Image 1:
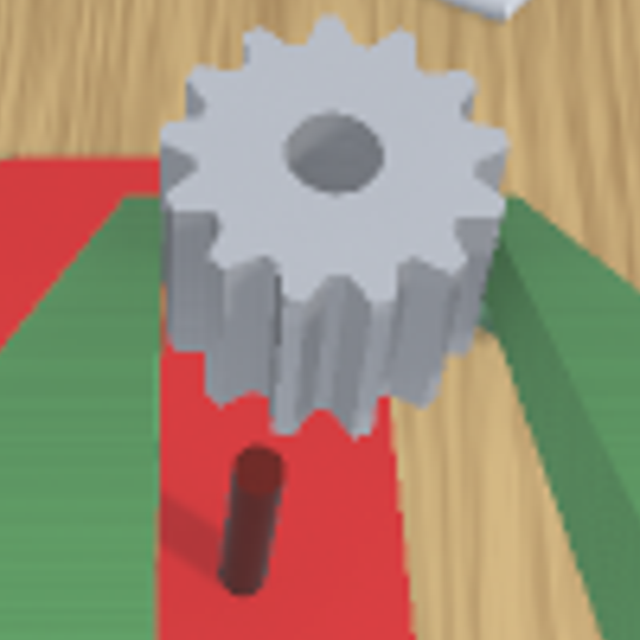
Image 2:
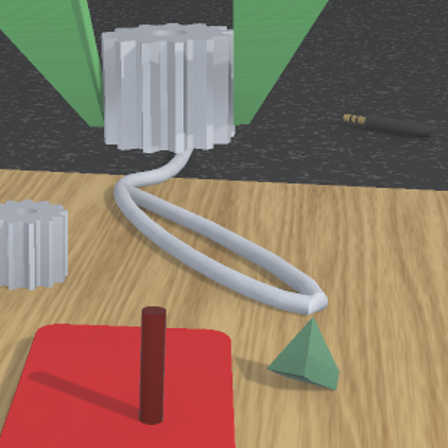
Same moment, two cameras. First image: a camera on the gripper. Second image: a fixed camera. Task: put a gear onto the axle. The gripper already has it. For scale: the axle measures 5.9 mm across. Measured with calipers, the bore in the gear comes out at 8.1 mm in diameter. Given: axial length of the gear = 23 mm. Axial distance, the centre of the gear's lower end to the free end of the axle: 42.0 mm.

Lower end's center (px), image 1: [318, 295]
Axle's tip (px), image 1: [259, 470]
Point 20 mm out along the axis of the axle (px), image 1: [272, 383]
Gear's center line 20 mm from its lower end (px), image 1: [332, 171]
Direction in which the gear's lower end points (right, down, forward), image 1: [0.00, 0.62, 0.79]
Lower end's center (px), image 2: [168, 137]
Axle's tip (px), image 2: [153, 310]
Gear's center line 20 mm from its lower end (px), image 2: [167, 45]
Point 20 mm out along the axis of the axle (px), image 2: [156, 229]
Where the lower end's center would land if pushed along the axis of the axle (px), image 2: [163, 315]
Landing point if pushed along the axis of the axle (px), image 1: [281, 493]

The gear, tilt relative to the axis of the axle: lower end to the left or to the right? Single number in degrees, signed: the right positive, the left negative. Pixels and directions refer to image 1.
+2

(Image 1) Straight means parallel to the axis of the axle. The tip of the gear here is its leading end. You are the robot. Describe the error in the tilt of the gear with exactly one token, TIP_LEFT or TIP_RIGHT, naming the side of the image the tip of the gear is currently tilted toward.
TIP_RIGHT

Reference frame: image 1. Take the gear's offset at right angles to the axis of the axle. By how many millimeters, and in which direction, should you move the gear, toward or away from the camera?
2 mm away from the camera

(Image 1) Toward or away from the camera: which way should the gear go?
Away from the camera

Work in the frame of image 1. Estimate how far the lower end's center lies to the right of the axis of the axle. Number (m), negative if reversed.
+0.003

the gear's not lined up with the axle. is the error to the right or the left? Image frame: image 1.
to the right
